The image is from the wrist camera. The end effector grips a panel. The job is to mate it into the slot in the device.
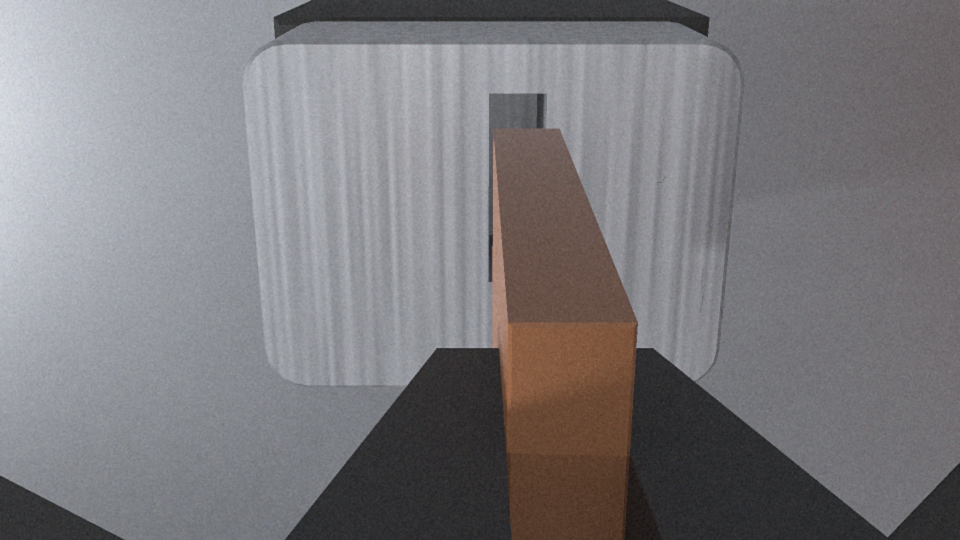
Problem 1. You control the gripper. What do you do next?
It's lined up and straight, so guide it straight in.
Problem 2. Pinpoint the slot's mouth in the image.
x=516, y=191
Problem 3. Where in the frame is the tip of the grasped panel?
x=524, y=240
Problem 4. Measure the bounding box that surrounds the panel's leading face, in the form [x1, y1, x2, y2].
[492, 128, 559, 344]
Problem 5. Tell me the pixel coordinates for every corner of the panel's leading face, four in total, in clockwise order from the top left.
x=493, y=128, x=559, y=128, x=553, y=344, x=492, y=344
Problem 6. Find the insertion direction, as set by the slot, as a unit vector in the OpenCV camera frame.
[0.00, -0.34, 0.94]
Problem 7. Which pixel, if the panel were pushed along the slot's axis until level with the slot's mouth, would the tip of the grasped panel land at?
x=517, y=191
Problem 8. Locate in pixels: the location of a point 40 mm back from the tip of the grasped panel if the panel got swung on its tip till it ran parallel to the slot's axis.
x=551, y=433
